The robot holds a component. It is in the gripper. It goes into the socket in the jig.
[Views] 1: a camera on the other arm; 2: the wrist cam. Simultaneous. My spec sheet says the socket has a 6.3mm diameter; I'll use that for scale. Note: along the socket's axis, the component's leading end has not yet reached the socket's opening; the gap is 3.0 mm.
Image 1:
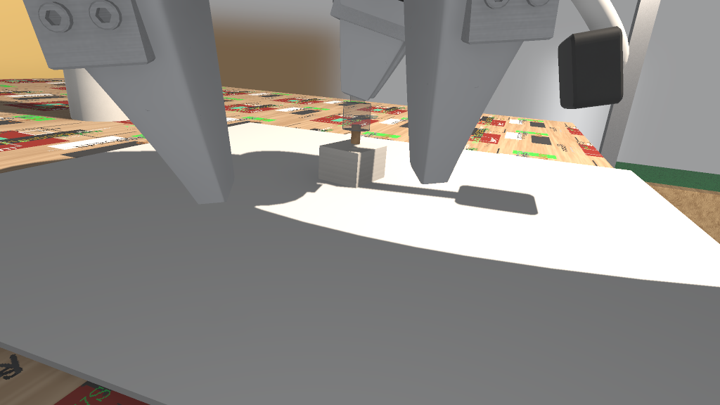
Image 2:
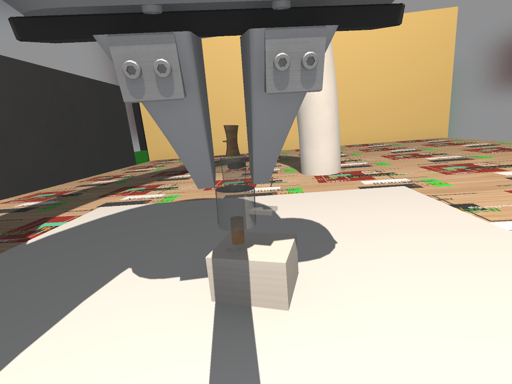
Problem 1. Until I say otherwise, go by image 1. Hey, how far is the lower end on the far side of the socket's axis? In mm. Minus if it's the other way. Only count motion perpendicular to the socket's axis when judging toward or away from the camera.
2.3
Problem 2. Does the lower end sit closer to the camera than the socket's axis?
no
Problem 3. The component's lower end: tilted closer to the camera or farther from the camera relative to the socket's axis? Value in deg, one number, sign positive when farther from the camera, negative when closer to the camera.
-3
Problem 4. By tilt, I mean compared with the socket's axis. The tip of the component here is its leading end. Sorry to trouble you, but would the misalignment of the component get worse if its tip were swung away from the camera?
No
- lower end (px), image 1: (355, 143)
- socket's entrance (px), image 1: (354, 148)
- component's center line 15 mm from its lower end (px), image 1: (356, 119)
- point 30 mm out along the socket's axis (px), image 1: (357, 100)
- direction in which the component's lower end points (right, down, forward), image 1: [-0.06, 0.96, 0.28]
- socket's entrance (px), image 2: (234, 249)
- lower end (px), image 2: (238, 242)
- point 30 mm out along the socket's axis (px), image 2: (226, 186)
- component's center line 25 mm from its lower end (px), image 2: (235, 189)
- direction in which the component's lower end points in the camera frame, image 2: [0.04, 0.98, 0.21]
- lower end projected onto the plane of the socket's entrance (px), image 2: (238, 248)
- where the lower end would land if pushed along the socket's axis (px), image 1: (355, 148)
